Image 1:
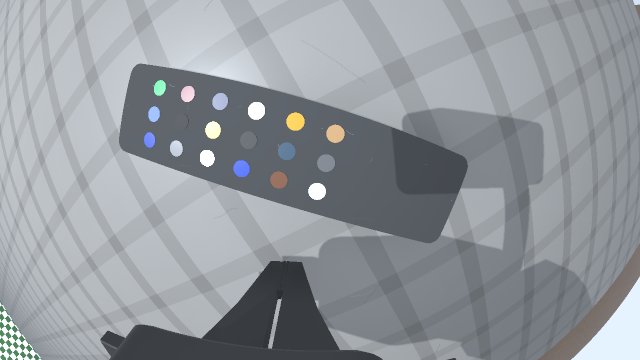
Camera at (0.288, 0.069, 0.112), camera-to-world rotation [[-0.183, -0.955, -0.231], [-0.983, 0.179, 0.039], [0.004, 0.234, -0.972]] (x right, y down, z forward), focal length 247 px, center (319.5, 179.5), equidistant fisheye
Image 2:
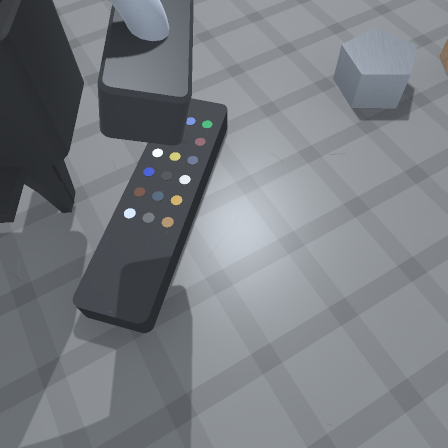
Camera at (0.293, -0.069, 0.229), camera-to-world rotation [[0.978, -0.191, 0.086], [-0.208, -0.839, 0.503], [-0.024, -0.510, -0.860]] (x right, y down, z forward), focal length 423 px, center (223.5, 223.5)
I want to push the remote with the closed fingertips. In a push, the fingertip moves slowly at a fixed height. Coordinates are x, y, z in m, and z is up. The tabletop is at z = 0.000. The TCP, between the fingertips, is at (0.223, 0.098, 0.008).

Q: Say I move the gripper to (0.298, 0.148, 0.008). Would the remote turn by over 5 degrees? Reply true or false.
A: true

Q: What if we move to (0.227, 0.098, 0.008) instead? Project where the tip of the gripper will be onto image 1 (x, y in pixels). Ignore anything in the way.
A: (284, 259)

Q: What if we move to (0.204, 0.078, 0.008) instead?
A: (332, 288)

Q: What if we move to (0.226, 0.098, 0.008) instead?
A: (285, 261)
